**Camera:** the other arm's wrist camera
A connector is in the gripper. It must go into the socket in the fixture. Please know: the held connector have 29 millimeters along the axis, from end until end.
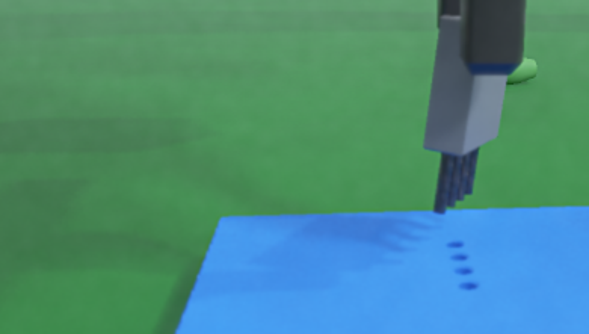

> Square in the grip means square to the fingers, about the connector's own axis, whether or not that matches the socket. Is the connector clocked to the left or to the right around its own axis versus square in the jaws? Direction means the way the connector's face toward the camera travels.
left

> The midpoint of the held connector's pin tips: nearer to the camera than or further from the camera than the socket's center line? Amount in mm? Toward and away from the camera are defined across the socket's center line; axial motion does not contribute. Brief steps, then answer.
Leading end at (453, 202), socket at (460, 263)
Gap along the axis ≈ 7.1 mm
Pushed straight in, it lands at (452, 243)
Its miss has a component of 19.7 px further from the camera
Scale that way ≈ 2.53 px/mm
Offset = 19.7 / 2.53 = 7.8 mm
Final answer: 7.8 mm further

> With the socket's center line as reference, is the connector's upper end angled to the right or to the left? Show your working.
Leading end at (453, 202)
20 mm back along its center line: (472, 77)
If it were straight, that would be at (456, 77)
The difference has a component of 16.4 px to the right
At about 6.58 px/mm, that's 16.4 / 6.58 = 2.5 mm
Its upper end leans asin(2.5 / 20) = 7° that way, so its leading end points to the left
Final answer: right

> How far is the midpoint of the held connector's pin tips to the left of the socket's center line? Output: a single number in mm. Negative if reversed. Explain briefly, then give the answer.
Leading end at (453, 202), socket at (460, 263)
Gap along the axis ≈ 7.1 mm
Pushed straight in, it lands at (452, 243)
Its miss has a component of 8.3 px to the left
Scale that way ≈ 6.27 px/mm
Offset = 8.3 / 6.27 = 1.3 mm
Final answer: +1.3

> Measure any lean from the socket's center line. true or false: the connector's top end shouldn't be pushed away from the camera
true

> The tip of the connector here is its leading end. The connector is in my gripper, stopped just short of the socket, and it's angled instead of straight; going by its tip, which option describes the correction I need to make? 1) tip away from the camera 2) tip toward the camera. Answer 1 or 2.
1

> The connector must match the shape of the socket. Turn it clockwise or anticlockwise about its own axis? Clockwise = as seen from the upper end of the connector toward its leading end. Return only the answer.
anticlockwise

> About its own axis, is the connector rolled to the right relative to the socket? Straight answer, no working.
no
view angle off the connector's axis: 76°
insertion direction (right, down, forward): [-0.01, 0.92, 0.38]
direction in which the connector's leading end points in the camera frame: [-0.13, 0.95, 0.29]
